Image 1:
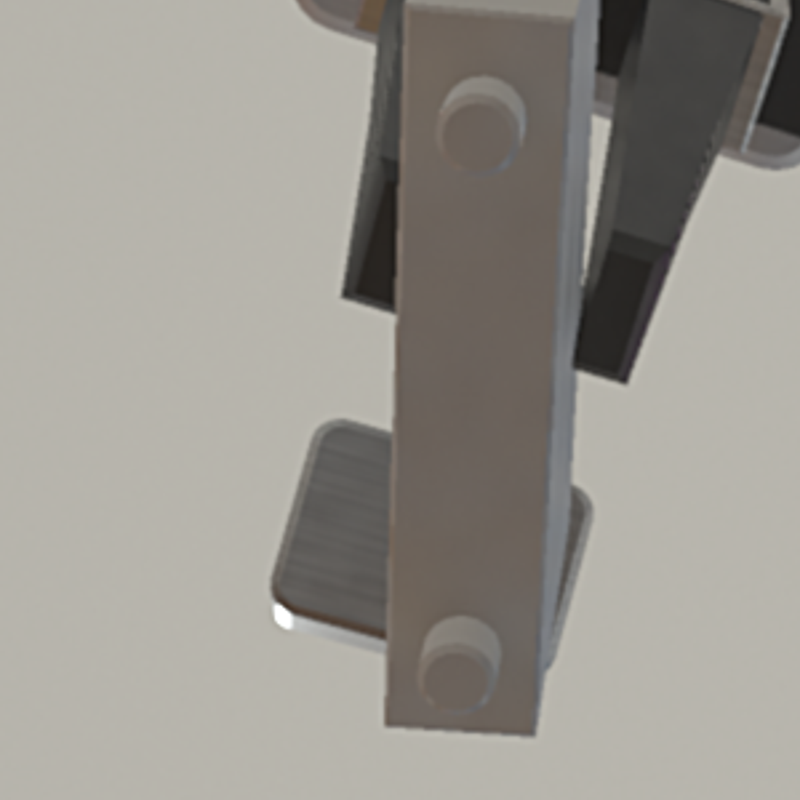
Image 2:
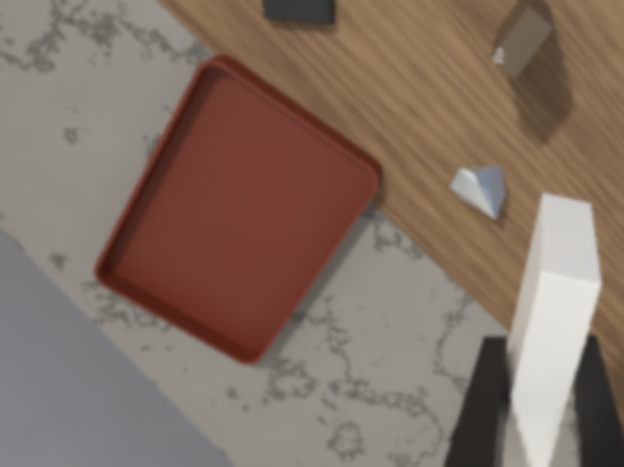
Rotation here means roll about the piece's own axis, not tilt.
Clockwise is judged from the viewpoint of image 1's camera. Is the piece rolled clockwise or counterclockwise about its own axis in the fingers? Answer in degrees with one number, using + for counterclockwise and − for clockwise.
13.3

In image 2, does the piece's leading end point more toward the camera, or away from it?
Away

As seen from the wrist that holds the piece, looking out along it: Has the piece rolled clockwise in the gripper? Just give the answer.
Yes
